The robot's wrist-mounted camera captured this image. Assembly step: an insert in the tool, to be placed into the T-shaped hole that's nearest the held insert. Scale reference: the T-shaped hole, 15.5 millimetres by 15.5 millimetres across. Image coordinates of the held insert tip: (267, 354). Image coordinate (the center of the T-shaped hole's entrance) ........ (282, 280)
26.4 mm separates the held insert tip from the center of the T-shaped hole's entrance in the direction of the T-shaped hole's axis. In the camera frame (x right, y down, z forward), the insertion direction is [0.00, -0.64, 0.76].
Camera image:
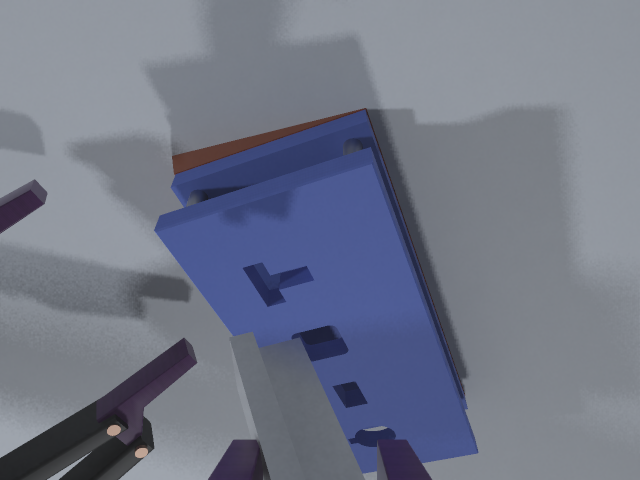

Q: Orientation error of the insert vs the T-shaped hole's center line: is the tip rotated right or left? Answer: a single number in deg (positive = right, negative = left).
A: -18
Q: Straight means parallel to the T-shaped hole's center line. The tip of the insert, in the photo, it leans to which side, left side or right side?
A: left
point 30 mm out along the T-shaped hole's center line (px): (274, 378)
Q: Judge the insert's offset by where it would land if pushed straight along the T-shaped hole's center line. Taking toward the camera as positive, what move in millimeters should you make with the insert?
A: -3.4 mm
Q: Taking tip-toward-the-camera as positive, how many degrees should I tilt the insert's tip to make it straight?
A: 10 degrees
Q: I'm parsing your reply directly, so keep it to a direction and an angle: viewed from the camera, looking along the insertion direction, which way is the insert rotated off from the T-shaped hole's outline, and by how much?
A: clockwise 21°
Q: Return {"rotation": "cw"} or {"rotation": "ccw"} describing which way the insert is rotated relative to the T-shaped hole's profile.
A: {"rotation": "cw"}
